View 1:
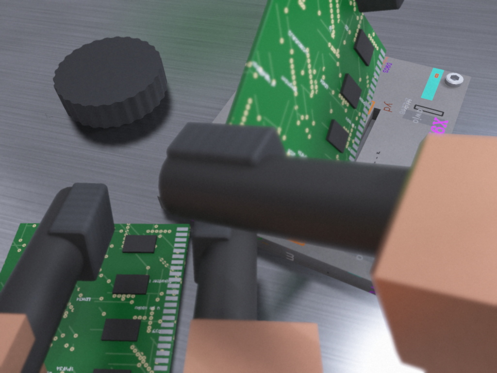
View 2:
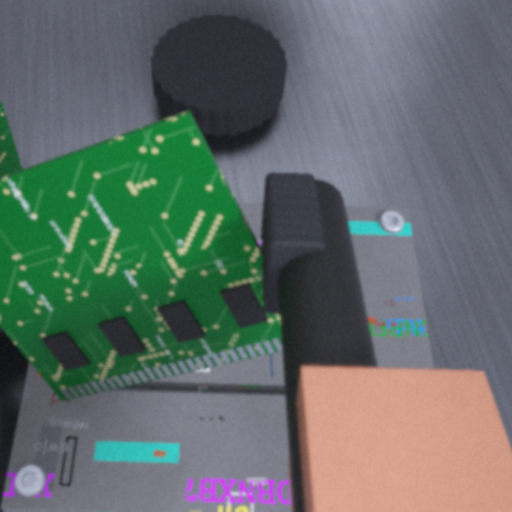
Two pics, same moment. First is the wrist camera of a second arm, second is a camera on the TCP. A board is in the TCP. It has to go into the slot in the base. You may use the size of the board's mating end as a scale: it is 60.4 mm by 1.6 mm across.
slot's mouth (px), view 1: [349, 166]
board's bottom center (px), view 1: [358, 137]
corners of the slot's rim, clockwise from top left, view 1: [374, 107], [380, 109], [318, 239], [310, 236]
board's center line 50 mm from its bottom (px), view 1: [276, 53]
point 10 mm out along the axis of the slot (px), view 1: [352, 146]
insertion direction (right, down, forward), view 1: [0.06, 0.61, 0.79]
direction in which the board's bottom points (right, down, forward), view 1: [0.56, 0.31, 0.77]
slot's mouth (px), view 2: [181, 387]
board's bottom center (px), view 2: [178, 372]
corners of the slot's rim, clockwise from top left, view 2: [53, 378], [308, 386], [309, 396], [51, 389]
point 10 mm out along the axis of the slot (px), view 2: [179, 372]
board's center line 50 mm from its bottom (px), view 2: [61, 198]
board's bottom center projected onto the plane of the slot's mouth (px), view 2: [180, 394]
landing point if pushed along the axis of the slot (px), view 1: [353, 168]

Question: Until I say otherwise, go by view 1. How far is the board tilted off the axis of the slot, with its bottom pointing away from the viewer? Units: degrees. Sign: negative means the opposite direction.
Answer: 22

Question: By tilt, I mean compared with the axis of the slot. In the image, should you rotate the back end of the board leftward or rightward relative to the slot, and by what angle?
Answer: Rightward, 26°

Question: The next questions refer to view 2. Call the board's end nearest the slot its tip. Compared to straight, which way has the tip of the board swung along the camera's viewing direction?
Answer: Toward the camera

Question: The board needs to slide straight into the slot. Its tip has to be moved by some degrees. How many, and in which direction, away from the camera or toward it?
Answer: 26 degrees, away from the camera.
